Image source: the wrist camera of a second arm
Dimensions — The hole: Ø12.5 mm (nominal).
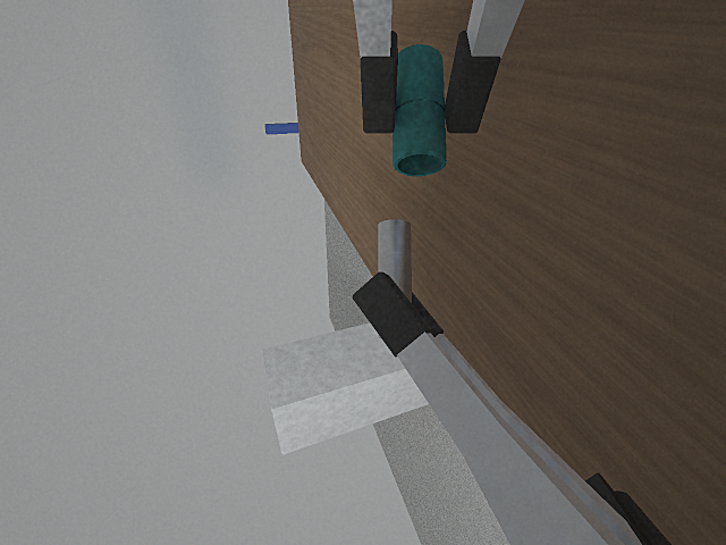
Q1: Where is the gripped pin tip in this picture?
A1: (394,224)

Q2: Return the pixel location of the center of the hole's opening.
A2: (419,165)

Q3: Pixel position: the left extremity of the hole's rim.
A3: (397,166)

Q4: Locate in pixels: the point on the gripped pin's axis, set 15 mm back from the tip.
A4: (394,271)

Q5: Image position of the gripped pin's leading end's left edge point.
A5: (378,225)

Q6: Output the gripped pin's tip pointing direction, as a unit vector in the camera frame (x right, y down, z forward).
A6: [0.00, -0.98, 0.17]

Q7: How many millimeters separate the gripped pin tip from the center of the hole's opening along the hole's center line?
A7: 13.2 mm

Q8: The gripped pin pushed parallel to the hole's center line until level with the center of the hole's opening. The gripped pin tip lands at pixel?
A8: (394,185)

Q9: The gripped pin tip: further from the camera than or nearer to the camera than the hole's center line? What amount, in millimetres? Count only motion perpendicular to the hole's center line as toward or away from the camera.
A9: Further, 13.5 mm

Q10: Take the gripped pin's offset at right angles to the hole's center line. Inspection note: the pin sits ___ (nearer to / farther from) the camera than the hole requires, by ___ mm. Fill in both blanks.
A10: Farther from, 13.5 mm
